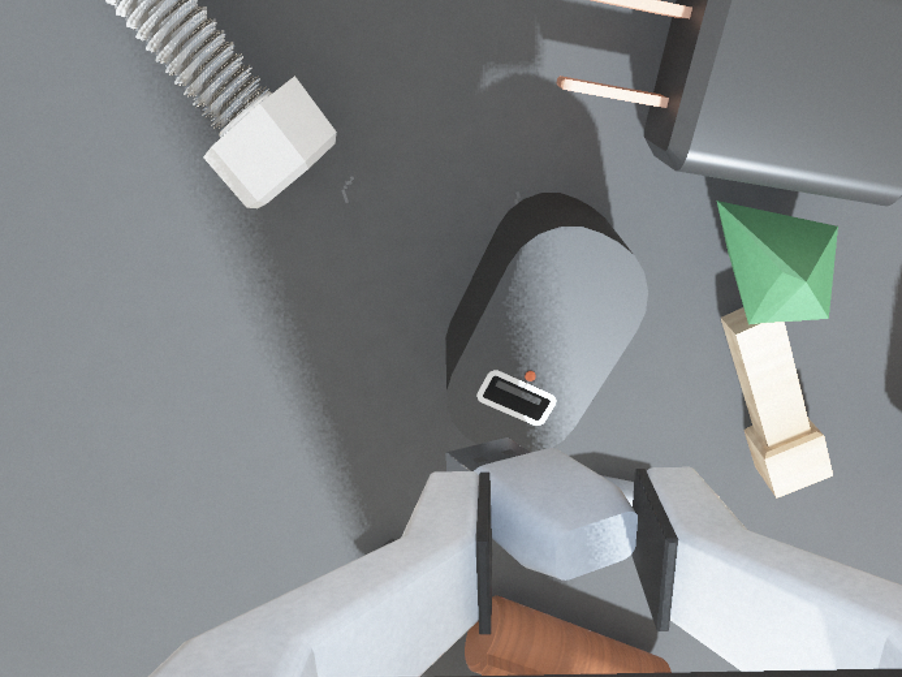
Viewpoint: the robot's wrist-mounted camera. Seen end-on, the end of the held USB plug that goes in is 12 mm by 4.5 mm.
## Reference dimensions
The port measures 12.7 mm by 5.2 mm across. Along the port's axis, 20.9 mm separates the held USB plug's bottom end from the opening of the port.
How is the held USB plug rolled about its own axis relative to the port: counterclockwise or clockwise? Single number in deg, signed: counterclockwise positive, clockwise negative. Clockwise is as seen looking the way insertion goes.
26
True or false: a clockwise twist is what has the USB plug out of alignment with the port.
False
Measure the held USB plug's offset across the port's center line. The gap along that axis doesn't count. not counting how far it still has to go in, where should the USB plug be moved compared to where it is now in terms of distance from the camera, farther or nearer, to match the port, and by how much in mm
farther, 1.2 mm
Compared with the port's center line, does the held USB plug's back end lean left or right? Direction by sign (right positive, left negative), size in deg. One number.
27
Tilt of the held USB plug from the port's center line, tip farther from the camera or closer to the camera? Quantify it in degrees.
3 degrees farther
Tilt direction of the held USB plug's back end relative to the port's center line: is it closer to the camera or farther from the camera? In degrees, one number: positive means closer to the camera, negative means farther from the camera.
3
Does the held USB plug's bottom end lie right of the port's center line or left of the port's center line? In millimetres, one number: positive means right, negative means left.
-8.5
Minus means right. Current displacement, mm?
8.5 mm
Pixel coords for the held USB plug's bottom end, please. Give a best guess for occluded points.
[477, 456]
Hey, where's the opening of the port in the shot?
[516, 398]
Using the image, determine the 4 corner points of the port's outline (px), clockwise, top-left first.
[493, 374], [551, 400], [538, 421], [481, 396]
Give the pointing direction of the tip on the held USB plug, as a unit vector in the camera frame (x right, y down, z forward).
[-0.51, -0.40, 0.76]
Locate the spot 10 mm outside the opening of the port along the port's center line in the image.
[521, 423]
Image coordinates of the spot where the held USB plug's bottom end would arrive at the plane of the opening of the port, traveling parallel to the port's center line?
[472, 399]
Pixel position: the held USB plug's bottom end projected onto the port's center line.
[528, 455]
